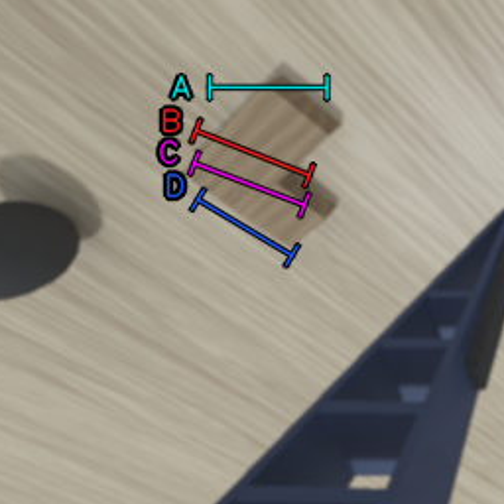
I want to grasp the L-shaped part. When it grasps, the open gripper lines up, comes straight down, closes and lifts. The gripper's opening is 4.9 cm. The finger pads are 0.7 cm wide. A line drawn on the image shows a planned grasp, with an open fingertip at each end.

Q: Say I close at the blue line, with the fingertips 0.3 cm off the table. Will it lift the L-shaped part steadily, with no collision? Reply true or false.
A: false
